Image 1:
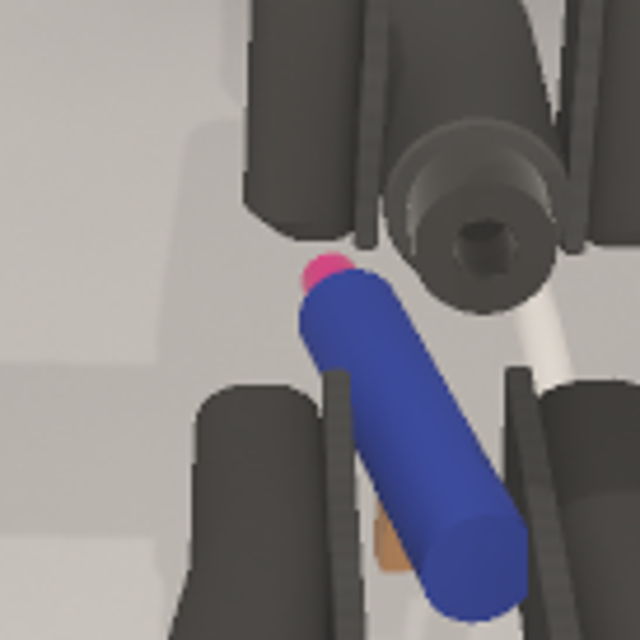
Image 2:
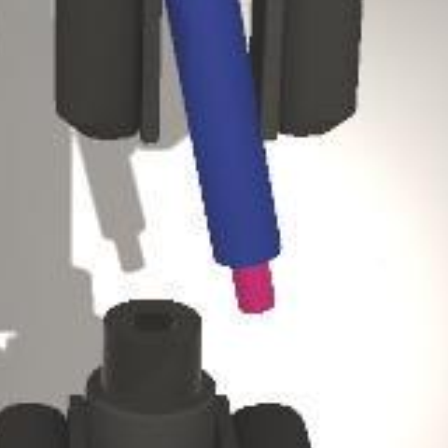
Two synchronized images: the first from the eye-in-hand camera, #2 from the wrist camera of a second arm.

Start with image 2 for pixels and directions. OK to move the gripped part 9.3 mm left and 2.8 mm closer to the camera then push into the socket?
No. Swing the gripped part's tail end 11.3 deg right, pivoting on its tip. Then make that move, and guide it straight in.
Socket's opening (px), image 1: (484, 248)
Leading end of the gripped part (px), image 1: (328, 277)
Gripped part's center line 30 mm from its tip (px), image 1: (453, 517)
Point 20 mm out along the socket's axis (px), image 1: (509, 395)
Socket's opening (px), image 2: (153, 320)
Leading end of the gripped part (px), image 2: (257, 305)
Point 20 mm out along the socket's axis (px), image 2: (157, 112)
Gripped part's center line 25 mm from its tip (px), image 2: (210, 48)
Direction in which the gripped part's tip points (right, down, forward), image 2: [0.20, 0.91, 0.35]
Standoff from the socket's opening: 0.5 mm
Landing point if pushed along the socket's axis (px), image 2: (256, 310)
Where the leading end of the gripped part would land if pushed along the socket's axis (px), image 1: (328, 274)
